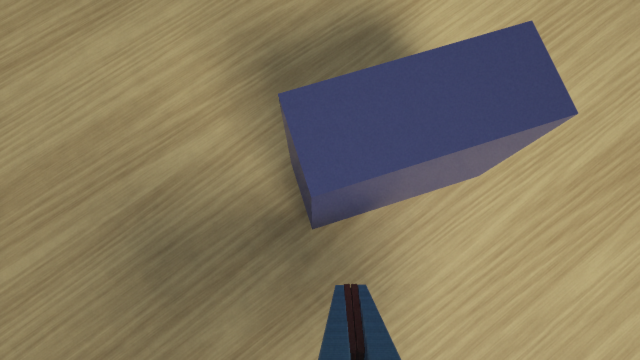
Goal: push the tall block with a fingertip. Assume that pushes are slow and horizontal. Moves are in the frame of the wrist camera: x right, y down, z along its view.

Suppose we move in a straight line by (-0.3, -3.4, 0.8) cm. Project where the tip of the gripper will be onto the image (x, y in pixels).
(336, 175)

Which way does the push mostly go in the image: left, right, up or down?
up

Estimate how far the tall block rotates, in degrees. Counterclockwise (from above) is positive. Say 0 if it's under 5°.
-16
